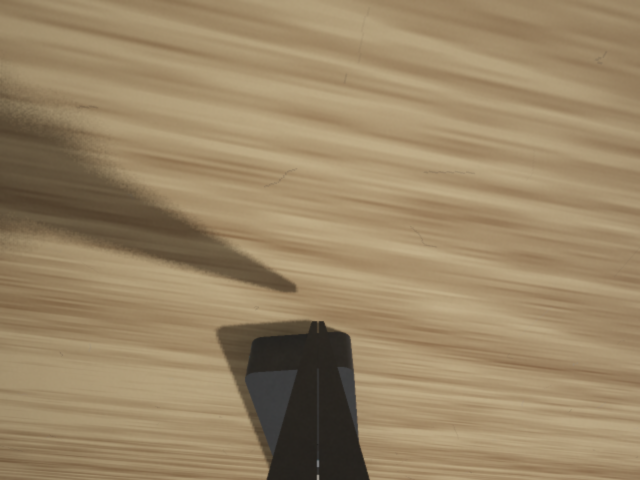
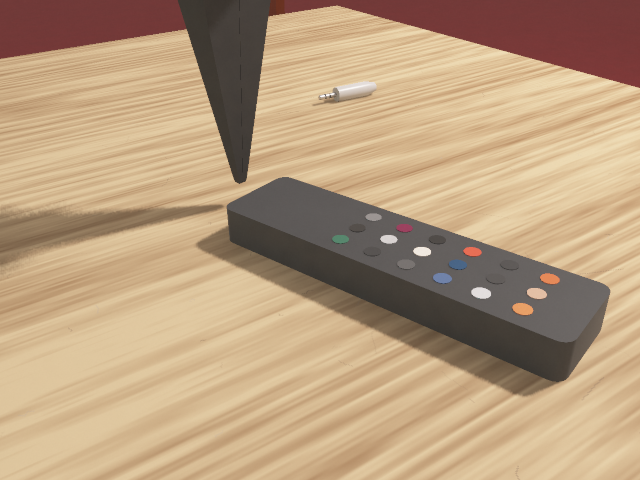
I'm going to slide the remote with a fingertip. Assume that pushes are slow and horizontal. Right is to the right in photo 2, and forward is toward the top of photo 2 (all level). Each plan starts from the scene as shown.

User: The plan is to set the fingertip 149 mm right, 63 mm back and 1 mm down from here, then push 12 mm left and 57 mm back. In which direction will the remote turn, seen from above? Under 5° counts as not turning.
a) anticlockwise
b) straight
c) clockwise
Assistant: c

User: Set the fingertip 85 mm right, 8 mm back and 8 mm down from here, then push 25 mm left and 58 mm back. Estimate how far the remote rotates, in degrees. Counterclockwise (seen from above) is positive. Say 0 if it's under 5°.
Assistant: 15

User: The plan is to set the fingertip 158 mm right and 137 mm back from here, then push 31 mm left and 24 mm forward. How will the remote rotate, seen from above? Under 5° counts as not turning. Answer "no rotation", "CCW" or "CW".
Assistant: no rotation

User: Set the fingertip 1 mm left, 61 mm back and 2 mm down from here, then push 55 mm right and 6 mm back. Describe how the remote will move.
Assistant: It slides, and turns clockwise by about 10° (seen from above).

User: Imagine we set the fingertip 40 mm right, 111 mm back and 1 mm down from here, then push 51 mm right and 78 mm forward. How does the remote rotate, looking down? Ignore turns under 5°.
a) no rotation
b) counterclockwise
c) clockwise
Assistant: c
